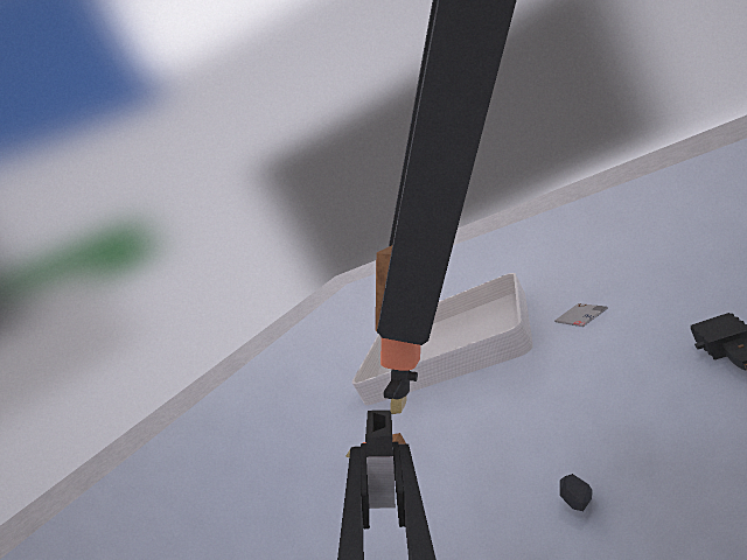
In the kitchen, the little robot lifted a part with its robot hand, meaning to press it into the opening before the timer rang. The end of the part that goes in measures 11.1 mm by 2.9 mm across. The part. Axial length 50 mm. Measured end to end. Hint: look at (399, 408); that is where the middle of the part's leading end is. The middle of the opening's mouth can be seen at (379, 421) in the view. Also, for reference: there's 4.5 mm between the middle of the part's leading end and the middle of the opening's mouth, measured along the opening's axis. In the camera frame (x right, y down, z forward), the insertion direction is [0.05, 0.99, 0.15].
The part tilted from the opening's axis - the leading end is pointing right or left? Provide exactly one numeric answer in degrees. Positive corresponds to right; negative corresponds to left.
-3

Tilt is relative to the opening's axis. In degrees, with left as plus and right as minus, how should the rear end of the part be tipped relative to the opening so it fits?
+3°

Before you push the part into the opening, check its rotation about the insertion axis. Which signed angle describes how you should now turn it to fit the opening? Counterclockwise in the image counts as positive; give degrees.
+16°

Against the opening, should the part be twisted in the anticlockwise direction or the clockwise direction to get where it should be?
anticlockwise

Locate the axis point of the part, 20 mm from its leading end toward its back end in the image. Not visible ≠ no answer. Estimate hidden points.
(401, 347)

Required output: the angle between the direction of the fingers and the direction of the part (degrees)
10°

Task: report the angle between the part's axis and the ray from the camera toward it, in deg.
62°

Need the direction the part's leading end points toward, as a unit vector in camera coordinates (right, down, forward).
[-0.01, 0.98, 0.20]

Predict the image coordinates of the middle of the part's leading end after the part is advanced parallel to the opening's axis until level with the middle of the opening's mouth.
(400, 421)
